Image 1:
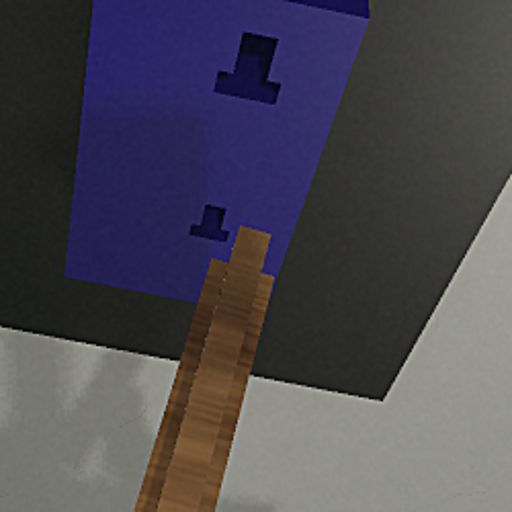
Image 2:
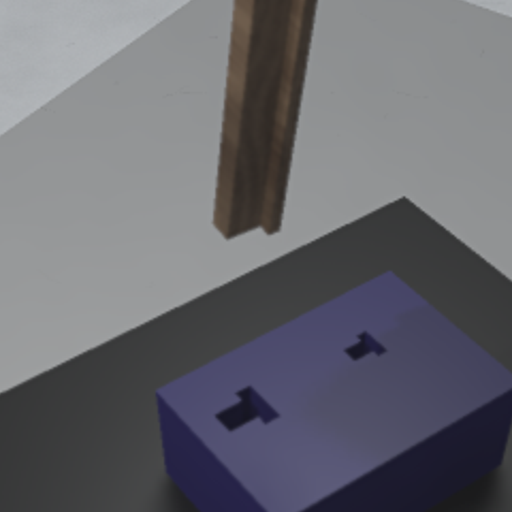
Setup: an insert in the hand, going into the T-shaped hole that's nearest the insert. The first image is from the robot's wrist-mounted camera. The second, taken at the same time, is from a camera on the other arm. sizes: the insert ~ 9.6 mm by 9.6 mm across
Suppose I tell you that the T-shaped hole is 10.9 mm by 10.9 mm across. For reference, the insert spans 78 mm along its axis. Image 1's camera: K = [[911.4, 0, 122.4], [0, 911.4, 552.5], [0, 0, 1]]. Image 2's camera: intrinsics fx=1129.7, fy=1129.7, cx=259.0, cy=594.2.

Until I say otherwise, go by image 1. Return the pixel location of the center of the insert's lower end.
(247, 253)
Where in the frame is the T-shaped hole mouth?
(252, 67)
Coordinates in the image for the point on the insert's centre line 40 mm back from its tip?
(185, 473)
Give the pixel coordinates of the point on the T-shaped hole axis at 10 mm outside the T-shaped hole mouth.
(249, 101)
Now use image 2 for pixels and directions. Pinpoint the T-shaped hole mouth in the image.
(243, 412)
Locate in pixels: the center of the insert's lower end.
(242, 225)
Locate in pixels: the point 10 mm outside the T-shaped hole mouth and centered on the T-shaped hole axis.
(242, 377)
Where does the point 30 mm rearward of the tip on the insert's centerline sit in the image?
(261, 71)
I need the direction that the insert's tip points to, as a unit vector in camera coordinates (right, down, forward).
[-0.11, 0.51, 0.86]
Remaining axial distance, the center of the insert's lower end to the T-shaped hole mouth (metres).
0.0436 m
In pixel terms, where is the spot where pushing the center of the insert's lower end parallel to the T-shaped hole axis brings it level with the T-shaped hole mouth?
(247, 399)
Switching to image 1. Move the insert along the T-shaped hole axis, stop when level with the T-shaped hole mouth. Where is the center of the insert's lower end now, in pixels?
(261, 85)
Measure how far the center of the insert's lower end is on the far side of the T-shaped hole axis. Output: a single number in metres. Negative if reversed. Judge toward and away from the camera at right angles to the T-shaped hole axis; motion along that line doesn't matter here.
0.0030
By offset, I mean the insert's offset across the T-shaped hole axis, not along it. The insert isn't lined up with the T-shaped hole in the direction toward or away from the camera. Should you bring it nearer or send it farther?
Nearer
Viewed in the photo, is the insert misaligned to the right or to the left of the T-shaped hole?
Right
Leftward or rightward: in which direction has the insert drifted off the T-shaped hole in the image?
Rightward
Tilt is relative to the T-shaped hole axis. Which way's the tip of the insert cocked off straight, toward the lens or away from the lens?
Toward
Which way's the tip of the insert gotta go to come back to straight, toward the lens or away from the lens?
Away
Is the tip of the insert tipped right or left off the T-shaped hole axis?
right
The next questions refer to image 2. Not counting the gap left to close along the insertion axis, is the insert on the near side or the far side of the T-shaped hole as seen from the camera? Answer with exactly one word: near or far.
far
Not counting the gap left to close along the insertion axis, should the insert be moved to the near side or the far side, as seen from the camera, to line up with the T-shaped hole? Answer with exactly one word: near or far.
near
